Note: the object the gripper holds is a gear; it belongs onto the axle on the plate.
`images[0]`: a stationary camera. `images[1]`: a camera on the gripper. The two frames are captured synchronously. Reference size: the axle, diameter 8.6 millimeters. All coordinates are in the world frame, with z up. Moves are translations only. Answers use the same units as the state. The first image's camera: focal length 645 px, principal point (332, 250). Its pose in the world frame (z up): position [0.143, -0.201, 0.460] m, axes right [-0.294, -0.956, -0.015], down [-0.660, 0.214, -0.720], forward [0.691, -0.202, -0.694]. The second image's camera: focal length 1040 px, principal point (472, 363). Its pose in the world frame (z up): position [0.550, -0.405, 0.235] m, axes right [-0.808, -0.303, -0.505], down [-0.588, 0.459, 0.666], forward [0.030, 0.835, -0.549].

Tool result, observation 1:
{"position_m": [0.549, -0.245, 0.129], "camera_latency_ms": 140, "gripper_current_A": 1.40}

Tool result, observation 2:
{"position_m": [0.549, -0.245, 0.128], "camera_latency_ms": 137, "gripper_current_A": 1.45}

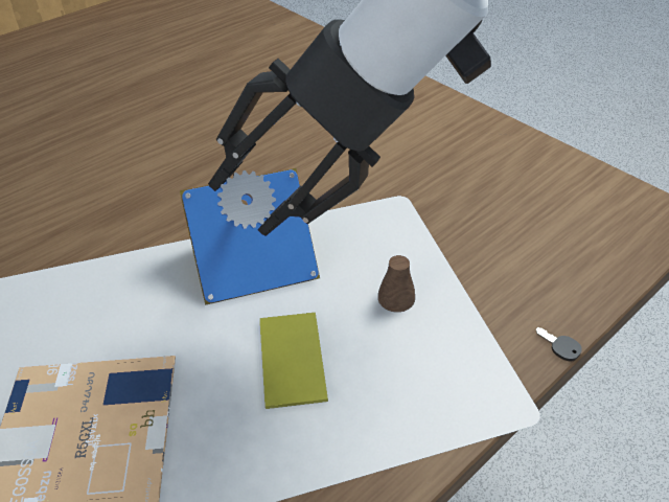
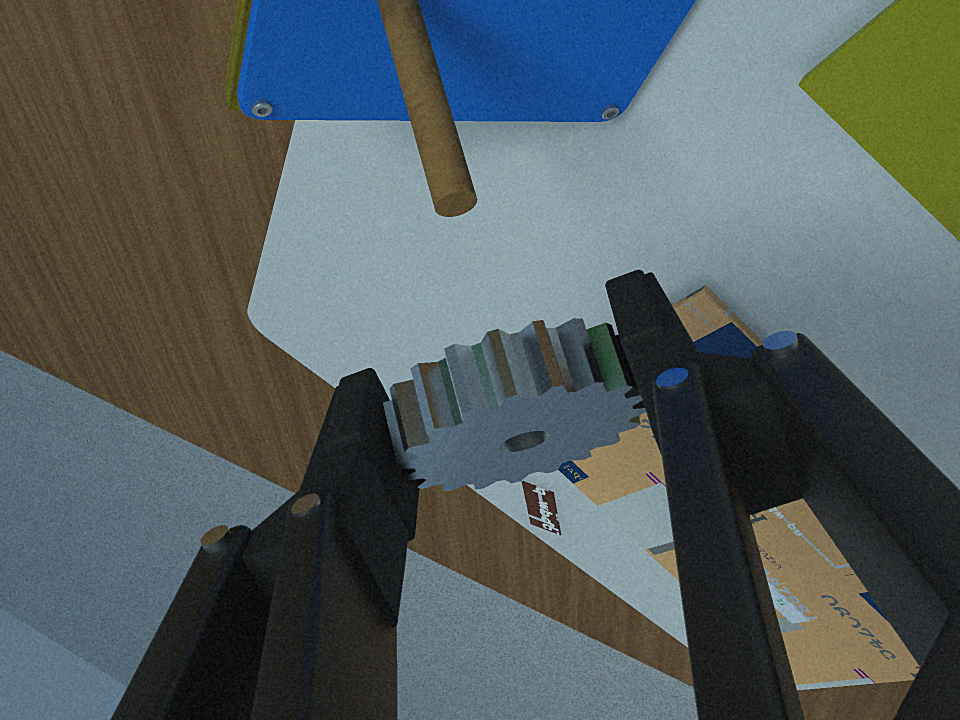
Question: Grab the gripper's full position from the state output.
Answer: [0.549, -0.245, 0.128]
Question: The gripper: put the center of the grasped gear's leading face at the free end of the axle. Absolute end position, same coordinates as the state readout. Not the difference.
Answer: [0.577, -0.245, 0.101]
